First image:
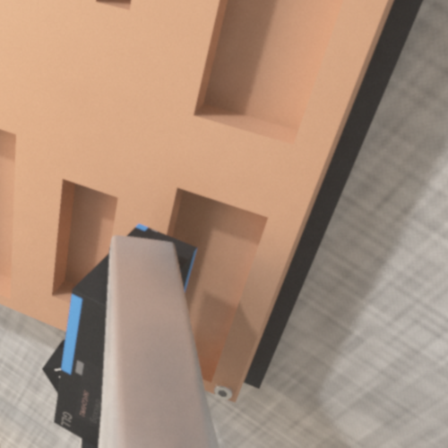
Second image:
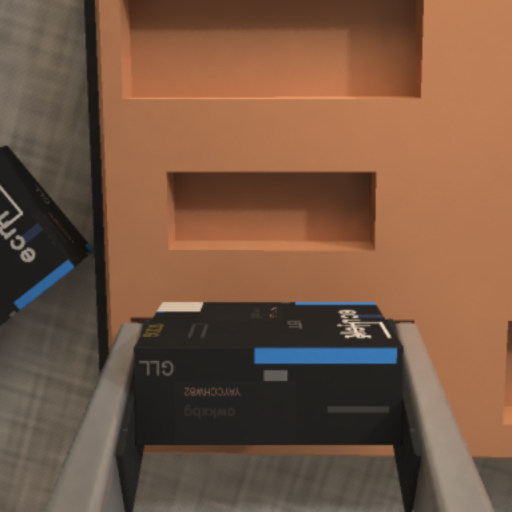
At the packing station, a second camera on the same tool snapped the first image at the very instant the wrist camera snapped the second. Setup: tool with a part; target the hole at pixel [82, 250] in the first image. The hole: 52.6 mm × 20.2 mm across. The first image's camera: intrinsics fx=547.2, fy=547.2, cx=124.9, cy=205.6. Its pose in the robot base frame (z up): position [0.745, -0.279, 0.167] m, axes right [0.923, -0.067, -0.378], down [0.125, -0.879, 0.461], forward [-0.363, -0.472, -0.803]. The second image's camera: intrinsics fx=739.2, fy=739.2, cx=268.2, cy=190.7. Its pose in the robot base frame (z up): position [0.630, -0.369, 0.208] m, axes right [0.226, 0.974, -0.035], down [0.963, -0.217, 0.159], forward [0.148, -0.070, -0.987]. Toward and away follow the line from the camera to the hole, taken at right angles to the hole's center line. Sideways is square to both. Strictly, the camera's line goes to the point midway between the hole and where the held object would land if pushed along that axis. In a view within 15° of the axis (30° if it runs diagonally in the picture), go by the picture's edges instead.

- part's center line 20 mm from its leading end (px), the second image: (268, 366)
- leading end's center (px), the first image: (152, 300)
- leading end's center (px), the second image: (268, 341)
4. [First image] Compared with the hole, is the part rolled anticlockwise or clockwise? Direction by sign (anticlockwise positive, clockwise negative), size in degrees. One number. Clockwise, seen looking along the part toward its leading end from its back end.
0
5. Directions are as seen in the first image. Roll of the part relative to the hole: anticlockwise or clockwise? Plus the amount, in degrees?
0°
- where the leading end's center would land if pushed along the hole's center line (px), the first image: (162, 282)
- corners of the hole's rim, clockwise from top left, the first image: (62, 178), (118, 197), (99, 315), (51, 295)
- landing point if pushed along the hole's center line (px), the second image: (270, 327)
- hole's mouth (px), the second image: (271, 211)
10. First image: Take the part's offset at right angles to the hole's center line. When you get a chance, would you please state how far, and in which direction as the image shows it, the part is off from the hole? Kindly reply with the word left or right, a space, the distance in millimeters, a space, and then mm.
right 28.9 mm
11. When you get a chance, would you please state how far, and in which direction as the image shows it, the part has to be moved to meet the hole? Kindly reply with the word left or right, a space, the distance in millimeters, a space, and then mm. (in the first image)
left 28.9 mm
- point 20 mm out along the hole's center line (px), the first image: (54, 283)
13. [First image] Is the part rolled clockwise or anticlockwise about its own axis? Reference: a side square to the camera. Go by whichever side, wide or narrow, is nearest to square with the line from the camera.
anticlockwise
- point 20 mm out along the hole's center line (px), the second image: (268, 227)
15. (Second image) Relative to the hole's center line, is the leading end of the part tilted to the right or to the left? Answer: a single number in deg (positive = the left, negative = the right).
1
